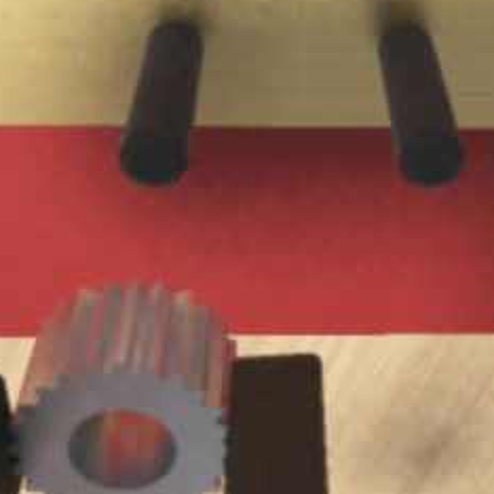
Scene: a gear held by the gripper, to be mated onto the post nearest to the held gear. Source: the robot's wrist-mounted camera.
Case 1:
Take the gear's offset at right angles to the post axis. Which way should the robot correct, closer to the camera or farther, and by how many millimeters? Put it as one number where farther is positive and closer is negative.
-11 mm
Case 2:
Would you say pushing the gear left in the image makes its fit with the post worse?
No
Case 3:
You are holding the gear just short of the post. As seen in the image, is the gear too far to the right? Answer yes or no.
Yes
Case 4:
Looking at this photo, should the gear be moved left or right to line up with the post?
It should be moved left.
